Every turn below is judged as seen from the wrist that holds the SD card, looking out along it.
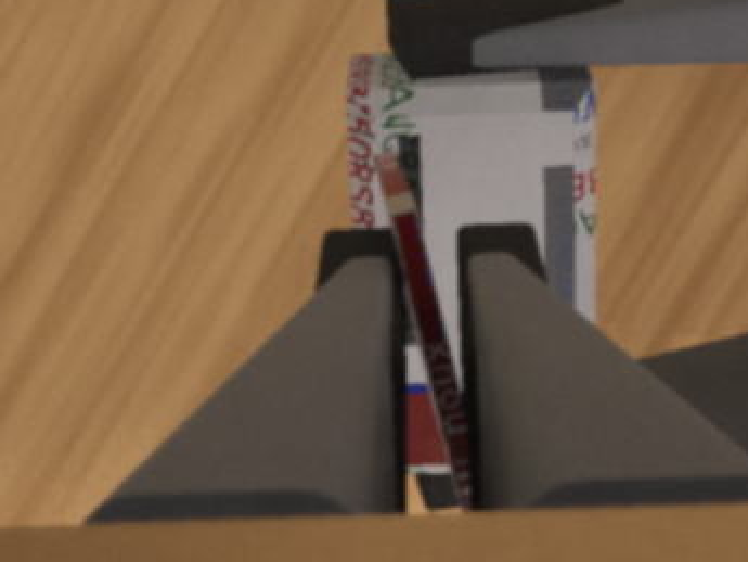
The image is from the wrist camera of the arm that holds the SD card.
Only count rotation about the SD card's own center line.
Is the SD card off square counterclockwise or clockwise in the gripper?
Counterclockwise
